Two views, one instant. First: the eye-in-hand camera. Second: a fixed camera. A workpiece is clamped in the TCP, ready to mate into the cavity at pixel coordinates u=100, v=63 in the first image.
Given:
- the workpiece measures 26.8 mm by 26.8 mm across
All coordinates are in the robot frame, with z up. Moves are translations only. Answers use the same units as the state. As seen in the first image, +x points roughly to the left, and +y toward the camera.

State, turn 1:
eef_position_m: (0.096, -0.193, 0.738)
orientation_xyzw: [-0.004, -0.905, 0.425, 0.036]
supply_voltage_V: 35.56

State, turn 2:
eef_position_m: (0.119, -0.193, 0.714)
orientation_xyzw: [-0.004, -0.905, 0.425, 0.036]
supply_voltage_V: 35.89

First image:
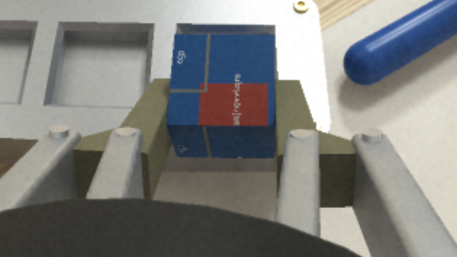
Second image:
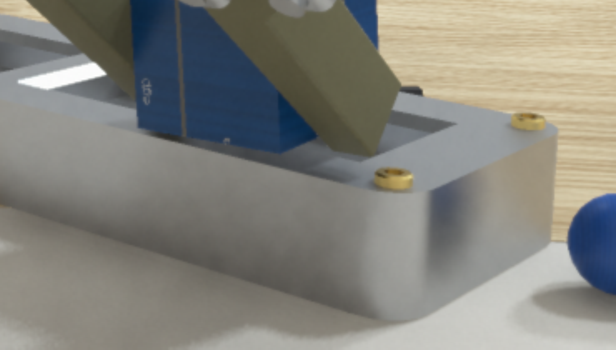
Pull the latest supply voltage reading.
35.89 V
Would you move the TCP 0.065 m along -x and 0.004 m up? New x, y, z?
(0.054, -0.193, 0.718)
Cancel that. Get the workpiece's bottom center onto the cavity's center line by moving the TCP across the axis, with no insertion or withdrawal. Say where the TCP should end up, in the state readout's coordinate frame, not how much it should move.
(0.158, -0.213, 0.714)
